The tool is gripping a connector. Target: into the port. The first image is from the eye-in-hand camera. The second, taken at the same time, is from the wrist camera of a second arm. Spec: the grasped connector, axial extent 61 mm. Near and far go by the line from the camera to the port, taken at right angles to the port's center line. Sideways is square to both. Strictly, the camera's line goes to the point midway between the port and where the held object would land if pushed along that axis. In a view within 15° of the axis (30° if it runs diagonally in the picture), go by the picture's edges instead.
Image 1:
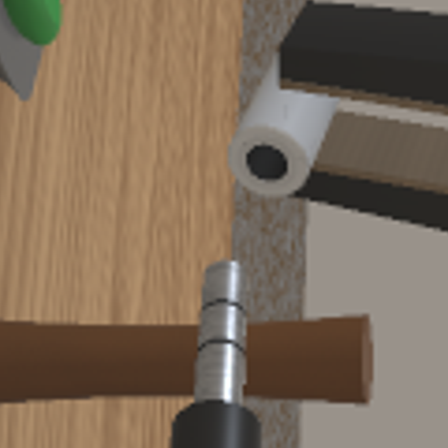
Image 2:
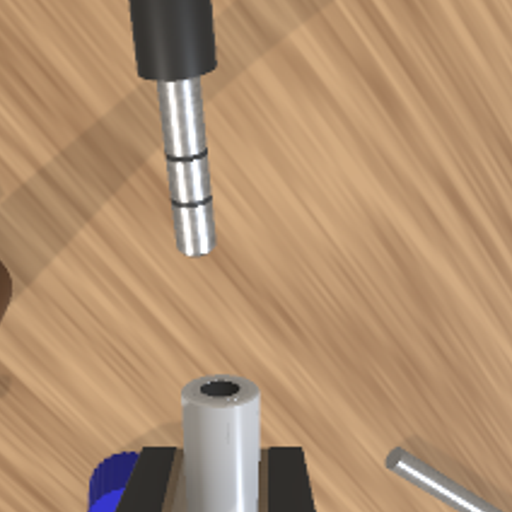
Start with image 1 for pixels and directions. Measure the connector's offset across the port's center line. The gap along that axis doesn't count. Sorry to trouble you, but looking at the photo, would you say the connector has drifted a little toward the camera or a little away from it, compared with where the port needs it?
away

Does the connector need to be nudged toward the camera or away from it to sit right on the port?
Toward it

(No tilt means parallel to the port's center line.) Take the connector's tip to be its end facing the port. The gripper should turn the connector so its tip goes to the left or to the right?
So the tip goes to the right.

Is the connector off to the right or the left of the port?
It's off to the right.

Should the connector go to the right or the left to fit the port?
It should go to the left.

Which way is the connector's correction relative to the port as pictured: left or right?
Left
